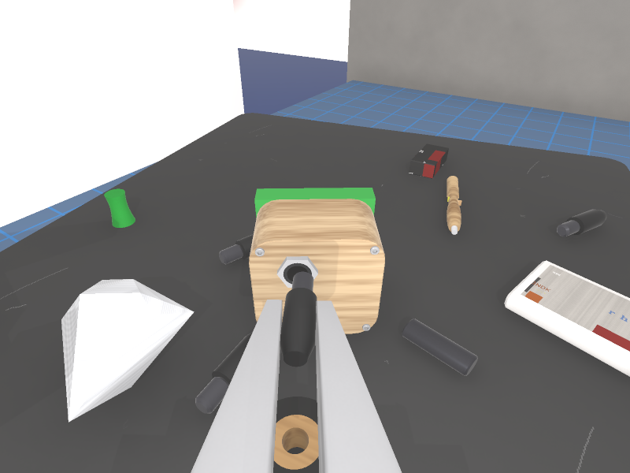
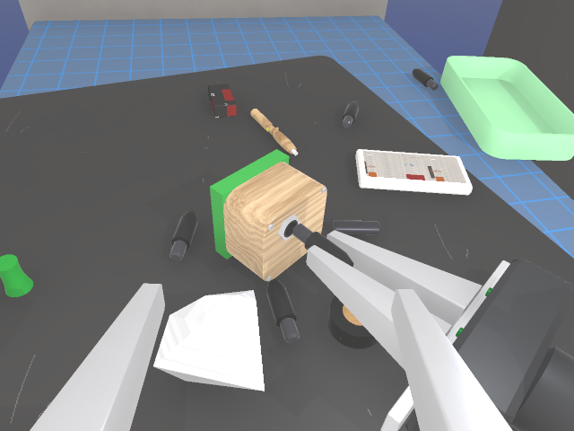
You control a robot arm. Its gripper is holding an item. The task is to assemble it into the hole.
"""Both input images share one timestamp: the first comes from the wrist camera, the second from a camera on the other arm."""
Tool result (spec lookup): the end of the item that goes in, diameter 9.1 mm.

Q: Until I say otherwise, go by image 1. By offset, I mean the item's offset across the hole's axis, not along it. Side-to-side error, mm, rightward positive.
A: 2.7 mm

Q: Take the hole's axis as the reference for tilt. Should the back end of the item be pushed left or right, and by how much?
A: Right, 4°

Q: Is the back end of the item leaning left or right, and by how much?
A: Left, 4°
